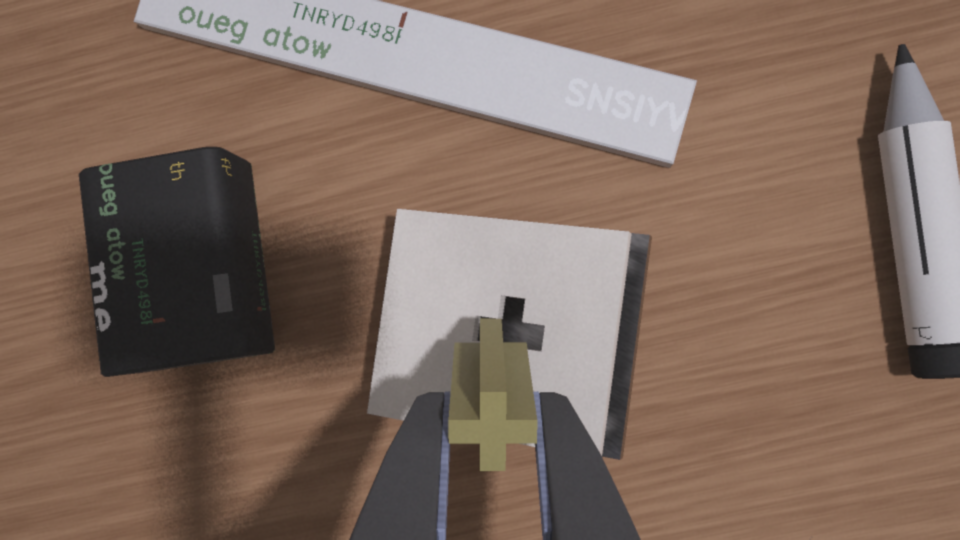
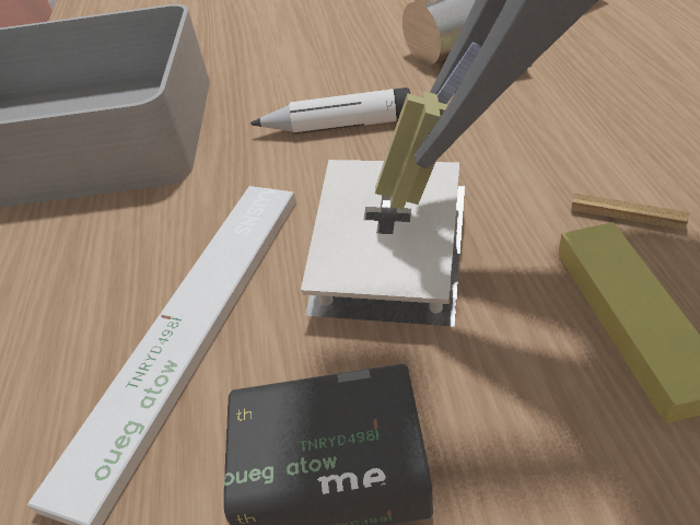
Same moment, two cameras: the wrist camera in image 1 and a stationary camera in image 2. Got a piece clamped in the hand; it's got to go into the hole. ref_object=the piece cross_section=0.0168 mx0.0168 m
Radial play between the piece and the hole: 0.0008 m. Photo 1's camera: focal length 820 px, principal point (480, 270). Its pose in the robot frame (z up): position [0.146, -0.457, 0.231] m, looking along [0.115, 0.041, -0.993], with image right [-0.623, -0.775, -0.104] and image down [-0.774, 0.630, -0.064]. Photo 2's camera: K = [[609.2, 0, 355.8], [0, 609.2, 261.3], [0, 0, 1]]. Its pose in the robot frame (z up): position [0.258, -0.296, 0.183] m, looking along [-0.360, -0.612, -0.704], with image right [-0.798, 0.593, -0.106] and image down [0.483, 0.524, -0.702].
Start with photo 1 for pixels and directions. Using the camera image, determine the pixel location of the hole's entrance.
(508, 333)
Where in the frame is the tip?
(490, 352)
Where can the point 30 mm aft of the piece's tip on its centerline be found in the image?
(492, 411)
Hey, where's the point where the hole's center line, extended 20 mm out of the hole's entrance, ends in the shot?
(480, 331)
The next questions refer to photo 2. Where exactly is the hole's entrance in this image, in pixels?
(387, 214)
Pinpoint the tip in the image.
(396, 195)
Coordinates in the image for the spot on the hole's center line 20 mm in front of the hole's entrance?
(381, 182)
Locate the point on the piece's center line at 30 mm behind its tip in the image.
(423, 125)
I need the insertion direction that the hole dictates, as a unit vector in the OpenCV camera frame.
[0.15, 0.50, 0.85]
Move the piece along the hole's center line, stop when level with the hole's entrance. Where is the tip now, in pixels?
(399, 214)
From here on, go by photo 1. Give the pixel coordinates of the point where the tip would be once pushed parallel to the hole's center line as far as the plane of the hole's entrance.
(506, 352)
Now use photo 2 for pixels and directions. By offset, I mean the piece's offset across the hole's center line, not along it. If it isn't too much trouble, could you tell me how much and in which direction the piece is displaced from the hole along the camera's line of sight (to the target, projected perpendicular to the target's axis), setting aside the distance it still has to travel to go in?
1 mm toward the camera
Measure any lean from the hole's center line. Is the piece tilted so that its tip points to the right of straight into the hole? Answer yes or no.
no
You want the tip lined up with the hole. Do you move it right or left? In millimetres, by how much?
Left, 5 mm
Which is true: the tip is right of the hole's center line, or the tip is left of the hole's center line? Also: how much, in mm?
Right, 5 mm
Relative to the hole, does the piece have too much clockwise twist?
No.
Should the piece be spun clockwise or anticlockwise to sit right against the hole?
clockwise
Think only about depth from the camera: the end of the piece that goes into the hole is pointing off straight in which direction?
Toward the camera
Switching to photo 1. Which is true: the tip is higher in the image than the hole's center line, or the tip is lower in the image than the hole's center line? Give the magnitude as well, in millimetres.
Lower, 5 mm
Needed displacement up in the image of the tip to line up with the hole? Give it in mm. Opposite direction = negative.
5
